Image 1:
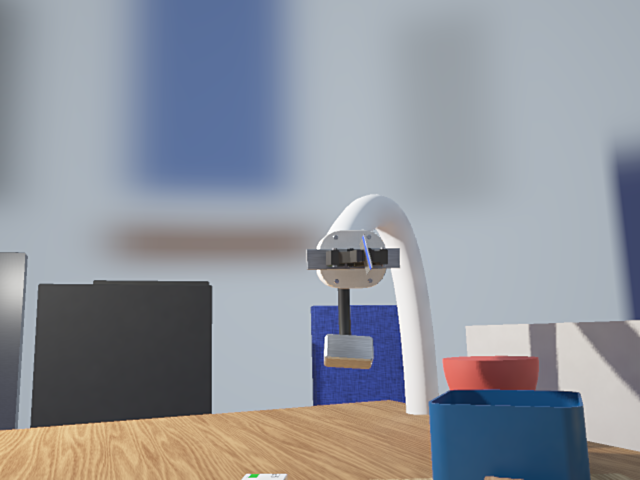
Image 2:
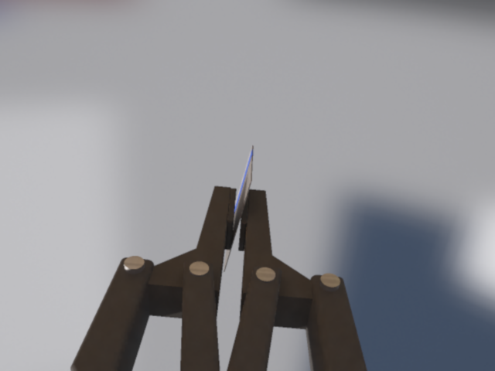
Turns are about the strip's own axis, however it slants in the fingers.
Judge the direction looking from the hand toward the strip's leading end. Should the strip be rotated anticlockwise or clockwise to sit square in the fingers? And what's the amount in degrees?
Anticlockwise, 10 deg
